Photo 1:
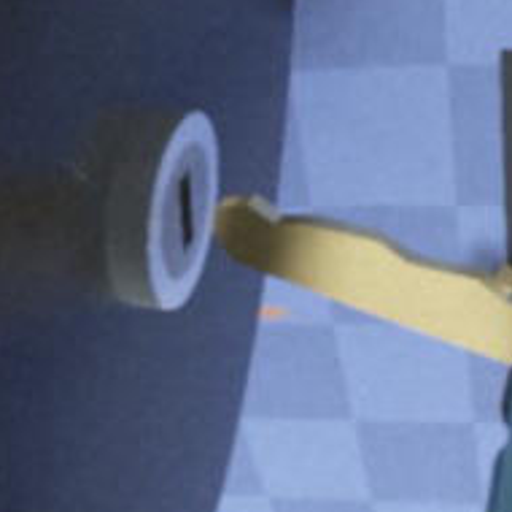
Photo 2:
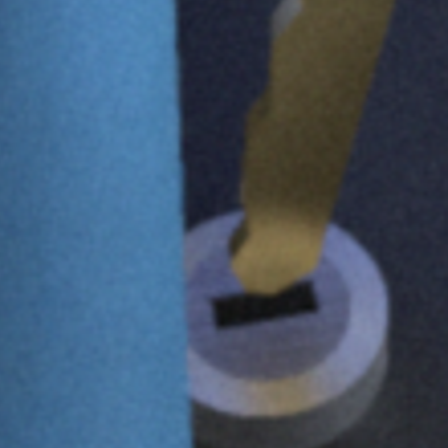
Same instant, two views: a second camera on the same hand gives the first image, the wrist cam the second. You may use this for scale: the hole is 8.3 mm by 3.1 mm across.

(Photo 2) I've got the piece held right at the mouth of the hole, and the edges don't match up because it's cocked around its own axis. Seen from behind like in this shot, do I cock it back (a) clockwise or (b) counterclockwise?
b
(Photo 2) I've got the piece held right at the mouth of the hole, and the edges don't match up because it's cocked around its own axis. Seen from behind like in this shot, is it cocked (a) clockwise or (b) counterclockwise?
a
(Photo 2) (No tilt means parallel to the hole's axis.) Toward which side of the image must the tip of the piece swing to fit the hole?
Right
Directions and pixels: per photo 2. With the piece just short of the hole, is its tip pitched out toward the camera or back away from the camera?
Back away from the camera
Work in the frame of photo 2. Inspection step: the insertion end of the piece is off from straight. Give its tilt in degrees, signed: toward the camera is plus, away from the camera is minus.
-4°
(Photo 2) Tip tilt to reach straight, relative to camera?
4° toward the camera.
